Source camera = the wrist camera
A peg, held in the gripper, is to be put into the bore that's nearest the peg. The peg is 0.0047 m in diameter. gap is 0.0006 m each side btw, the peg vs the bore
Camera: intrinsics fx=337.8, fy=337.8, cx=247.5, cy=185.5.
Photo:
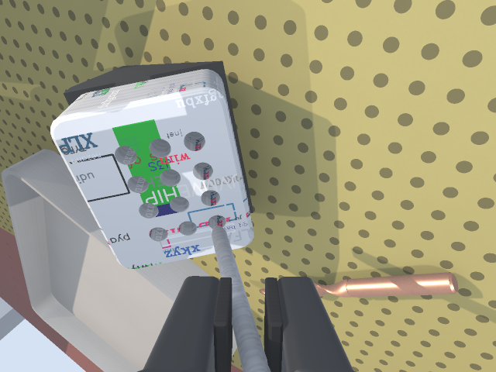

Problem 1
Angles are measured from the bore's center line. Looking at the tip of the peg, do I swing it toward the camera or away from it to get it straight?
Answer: Toward
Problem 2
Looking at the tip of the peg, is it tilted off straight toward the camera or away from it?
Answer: Away
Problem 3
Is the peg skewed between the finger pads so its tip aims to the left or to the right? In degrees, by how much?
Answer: left, 13°
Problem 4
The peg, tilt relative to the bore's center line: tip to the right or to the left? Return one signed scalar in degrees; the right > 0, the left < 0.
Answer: -6
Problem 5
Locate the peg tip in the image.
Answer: [217, 229]
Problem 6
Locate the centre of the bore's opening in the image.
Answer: [217, 222]
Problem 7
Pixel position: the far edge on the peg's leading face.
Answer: [218, 234]
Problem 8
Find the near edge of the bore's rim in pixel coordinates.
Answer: [217, 215]
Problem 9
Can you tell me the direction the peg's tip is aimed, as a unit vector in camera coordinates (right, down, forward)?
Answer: [-0.21, -0.36, 0.91]
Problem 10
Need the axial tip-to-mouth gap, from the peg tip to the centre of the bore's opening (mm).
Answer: 3.3 mm
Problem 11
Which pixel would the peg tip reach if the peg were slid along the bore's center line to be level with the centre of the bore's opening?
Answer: [217, 223]
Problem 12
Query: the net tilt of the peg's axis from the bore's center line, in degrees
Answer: 12°
